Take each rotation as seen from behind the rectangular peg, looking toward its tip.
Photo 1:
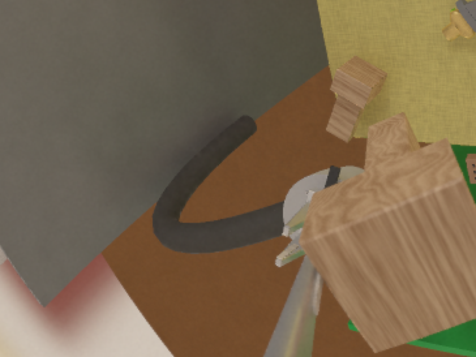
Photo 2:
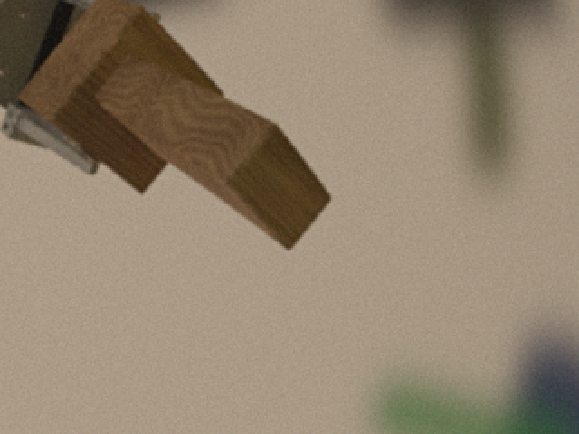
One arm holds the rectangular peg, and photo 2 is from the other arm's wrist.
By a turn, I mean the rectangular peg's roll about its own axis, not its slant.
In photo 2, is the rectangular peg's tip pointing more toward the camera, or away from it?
Toward
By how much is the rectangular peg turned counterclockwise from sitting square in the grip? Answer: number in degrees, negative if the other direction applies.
19
